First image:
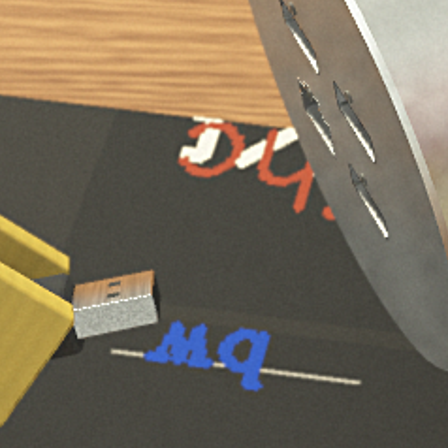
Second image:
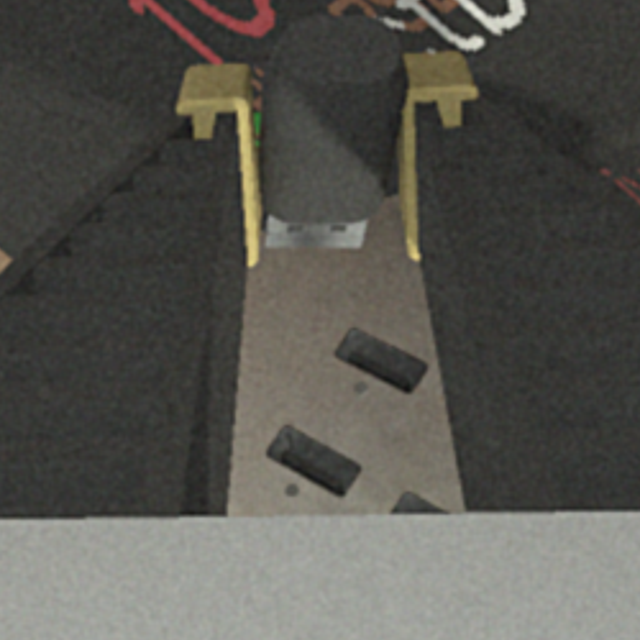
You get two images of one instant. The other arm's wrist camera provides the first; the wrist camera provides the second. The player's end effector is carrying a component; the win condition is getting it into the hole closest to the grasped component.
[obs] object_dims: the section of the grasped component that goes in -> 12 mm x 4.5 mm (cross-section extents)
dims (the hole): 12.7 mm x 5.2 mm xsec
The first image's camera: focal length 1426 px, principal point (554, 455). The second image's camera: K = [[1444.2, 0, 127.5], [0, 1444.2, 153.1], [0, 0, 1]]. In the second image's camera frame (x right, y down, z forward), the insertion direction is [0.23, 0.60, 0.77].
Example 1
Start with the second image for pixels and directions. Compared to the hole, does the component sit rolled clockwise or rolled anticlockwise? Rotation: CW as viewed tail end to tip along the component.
anticlockwise
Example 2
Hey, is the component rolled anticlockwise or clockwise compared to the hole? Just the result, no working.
anticlockwise
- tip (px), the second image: (312, 231)
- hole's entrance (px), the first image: (368, 201)
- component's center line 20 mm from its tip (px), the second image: (324, 156)
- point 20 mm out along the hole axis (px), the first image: (252, 250)
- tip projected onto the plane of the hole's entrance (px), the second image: (345, 369)
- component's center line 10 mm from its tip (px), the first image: (88, 309)
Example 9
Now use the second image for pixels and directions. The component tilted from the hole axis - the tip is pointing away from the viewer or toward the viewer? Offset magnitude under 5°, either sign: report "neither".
away
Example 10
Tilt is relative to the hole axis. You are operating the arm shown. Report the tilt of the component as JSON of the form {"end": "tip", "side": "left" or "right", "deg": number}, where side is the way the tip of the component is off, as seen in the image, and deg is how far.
{"end": "tip", "side": "left", "deg": 9.5}
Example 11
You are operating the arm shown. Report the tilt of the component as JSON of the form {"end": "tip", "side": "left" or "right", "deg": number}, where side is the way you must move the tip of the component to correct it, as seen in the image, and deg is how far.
{"end": "tip", "side": "right", "deg": 9.5}
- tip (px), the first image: (156, 295)
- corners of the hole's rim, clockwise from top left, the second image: (352, 328), (428, 365), (410, 394), (334, 355)
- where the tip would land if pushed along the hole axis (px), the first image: (376, 202)
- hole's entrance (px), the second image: (380, 360)
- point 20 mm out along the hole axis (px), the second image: (366, 288)
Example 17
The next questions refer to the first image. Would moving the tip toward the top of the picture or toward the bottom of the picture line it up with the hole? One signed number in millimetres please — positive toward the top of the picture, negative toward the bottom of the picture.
+0.6
